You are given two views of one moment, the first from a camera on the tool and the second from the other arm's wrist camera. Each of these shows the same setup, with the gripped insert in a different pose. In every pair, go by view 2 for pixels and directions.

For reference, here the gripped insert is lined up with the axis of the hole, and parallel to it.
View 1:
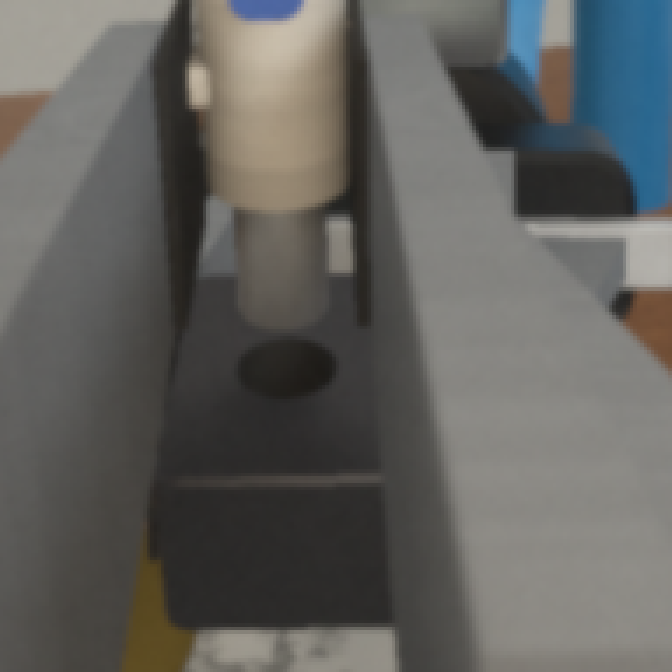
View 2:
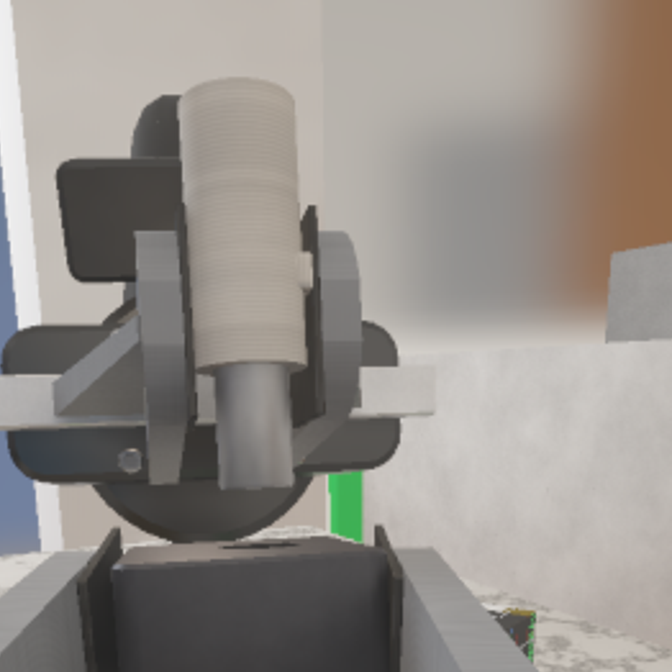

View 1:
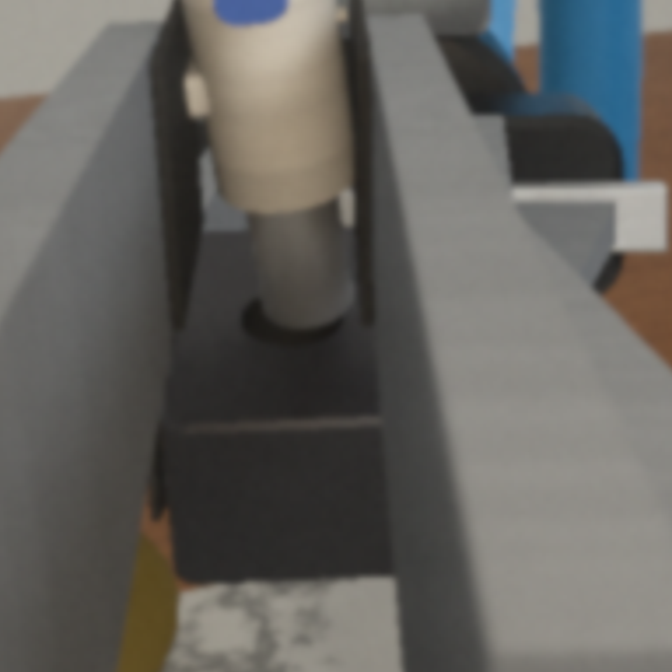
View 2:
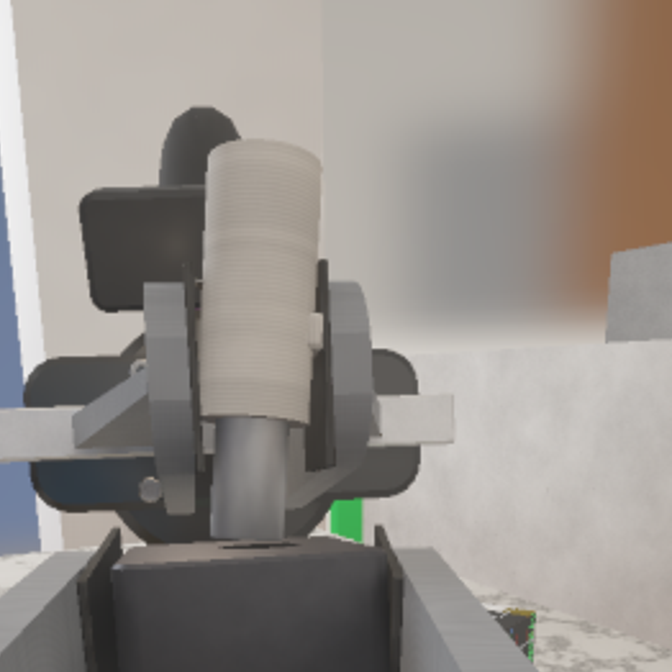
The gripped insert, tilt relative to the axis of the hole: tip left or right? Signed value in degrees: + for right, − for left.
-6
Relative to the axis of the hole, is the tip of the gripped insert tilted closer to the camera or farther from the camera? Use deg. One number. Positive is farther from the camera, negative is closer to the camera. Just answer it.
-2
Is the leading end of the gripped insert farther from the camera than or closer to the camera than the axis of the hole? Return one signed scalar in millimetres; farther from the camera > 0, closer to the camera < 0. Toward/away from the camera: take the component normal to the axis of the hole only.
-0.8

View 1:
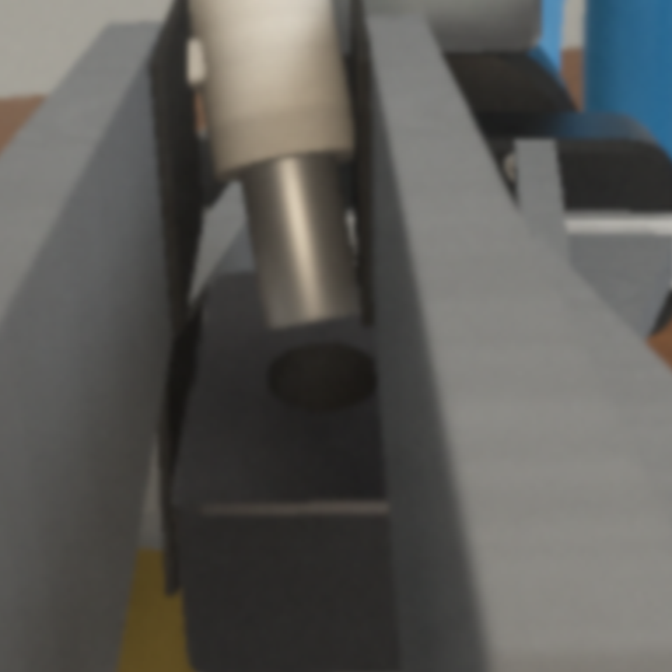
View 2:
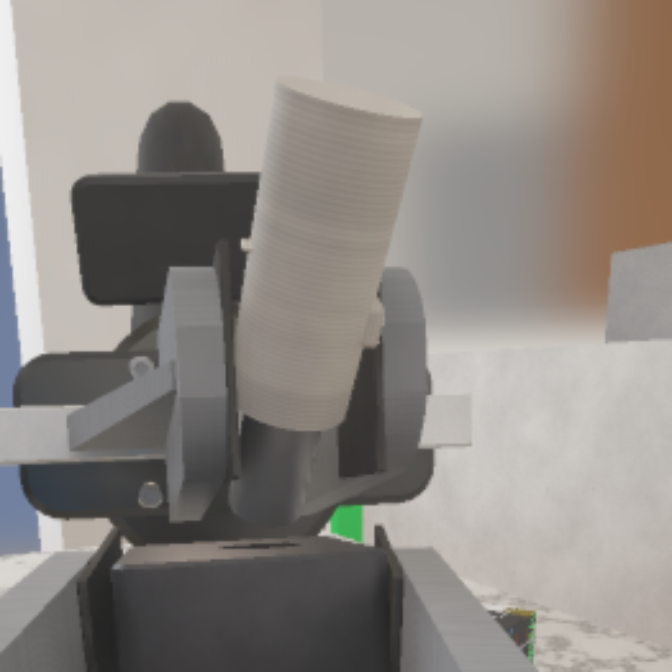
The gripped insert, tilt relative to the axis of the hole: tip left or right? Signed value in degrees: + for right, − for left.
-12
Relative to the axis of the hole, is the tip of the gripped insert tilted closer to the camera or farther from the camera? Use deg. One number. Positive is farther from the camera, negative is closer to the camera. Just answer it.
32
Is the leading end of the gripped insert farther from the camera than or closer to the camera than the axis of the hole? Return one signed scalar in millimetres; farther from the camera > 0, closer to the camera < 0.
-1.2

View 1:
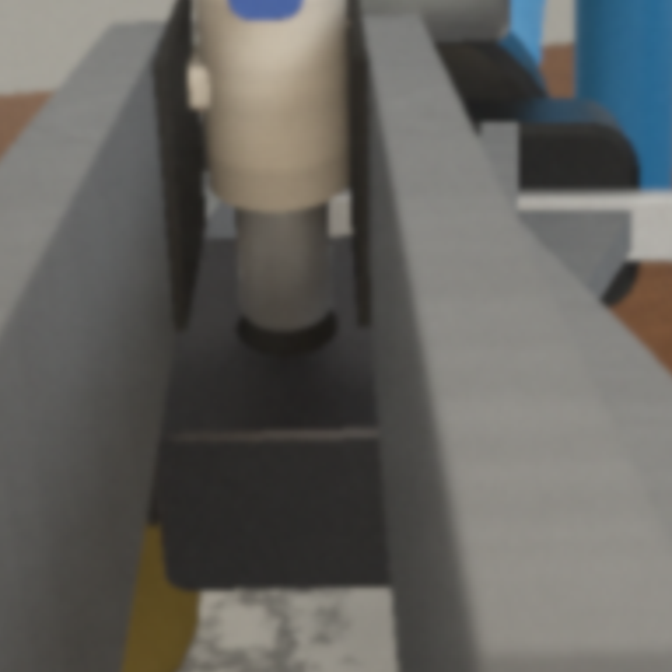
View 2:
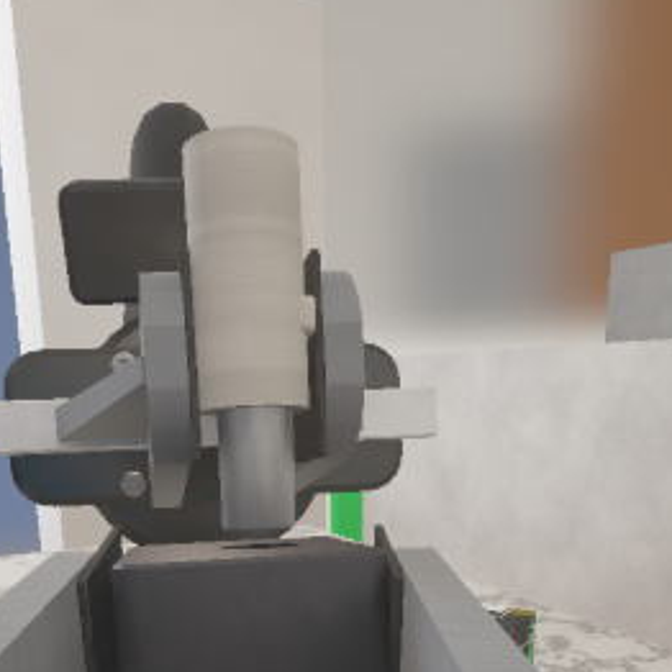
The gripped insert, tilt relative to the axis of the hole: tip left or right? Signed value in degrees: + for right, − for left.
0
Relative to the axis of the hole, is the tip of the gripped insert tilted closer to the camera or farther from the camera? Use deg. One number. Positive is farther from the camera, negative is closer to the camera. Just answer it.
0
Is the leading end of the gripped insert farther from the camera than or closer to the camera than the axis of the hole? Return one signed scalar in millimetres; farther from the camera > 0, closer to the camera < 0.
-0.1

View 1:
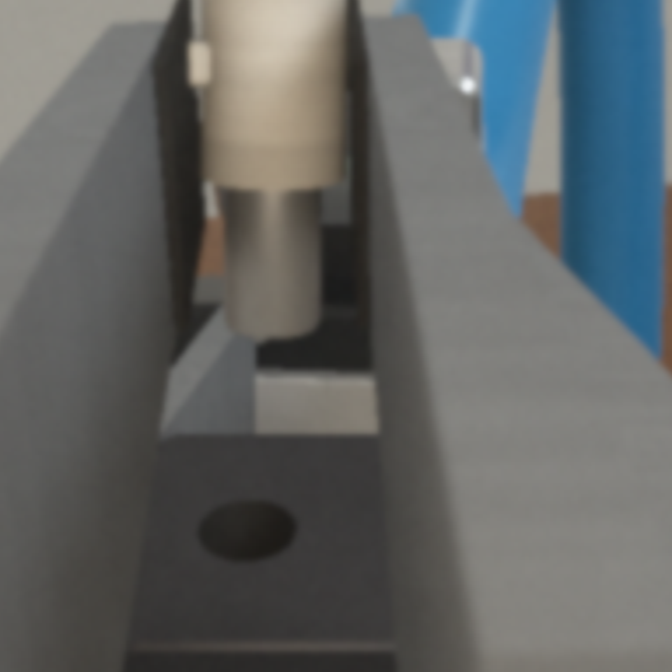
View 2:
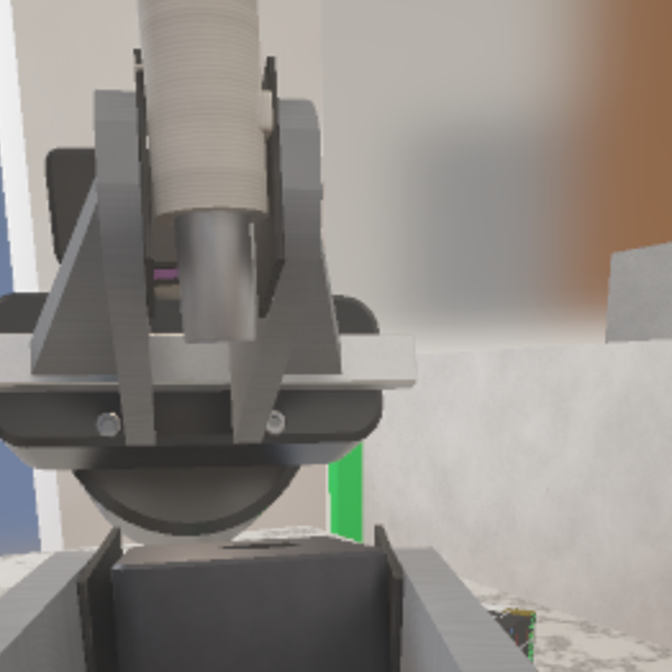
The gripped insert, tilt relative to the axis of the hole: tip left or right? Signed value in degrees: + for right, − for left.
0
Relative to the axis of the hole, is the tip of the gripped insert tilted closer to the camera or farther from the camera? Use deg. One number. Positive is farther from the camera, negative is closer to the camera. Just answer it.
8
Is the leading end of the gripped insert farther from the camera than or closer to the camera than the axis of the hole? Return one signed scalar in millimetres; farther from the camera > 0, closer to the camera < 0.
3.8

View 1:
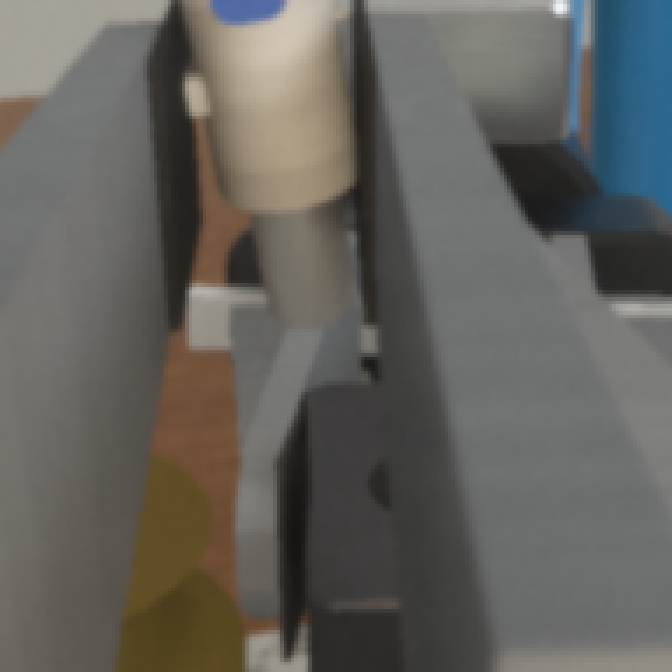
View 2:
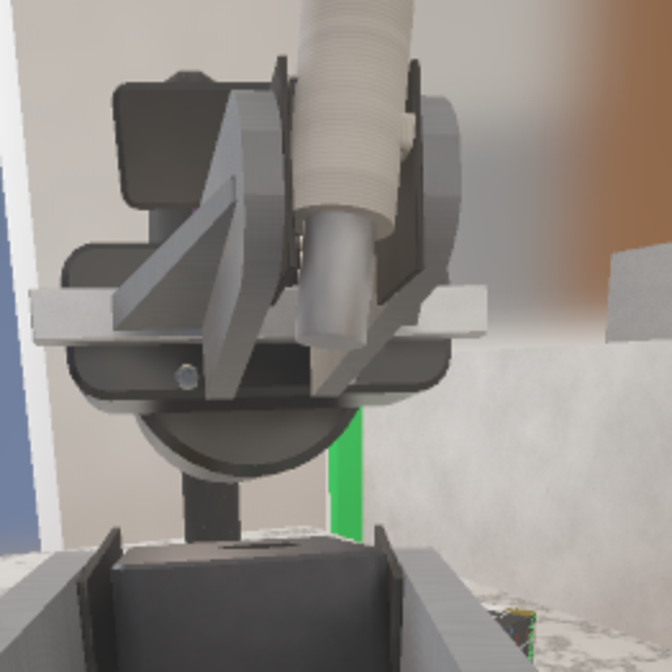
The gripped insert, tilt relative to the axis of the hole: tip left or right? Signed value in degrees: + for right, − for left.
-7
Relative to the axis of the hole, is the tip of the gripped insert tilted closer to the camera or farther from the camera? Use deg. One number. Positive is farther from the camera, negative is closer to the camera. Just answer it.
-1
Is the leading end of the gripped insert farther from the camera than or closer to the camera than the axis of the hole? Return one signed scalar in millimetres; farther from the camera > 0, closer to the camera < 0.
4.0
